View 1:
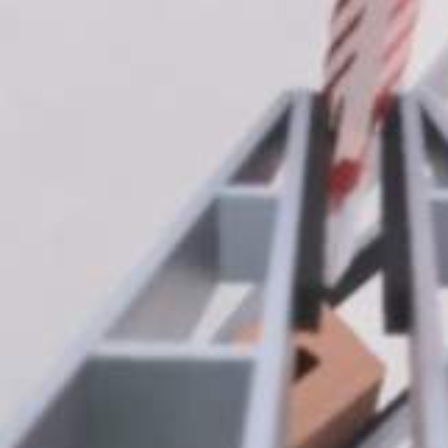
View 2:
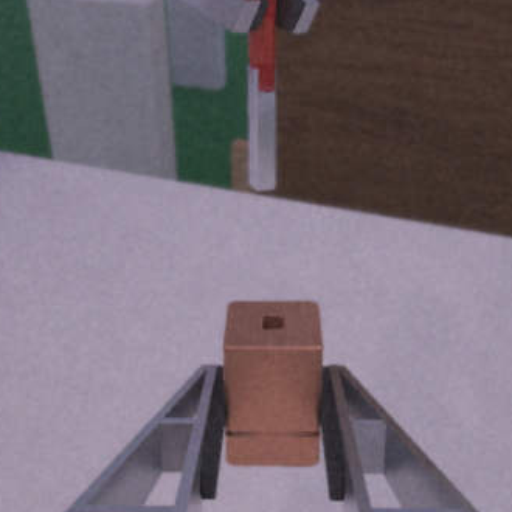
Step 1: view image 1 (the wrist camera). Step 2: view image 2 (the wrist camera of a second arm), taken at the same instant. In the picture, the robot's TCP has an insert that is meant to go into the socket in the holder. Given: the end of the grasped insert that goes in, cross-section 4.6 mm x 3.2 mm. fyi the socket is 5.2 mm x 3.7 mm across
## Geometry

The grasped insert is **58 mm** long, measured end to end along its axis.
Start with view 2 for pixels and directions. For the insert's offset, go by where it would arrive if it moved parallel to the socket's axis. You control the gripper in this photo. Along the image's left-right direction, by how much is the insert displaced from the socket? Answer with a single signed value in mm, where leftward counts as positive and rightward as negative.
+2 mm
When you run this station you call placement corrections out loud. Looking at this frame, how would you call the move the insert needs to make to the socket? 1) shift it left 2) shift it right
2
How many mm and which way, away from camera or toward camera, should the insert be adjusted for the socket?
1 mm away from the camera.
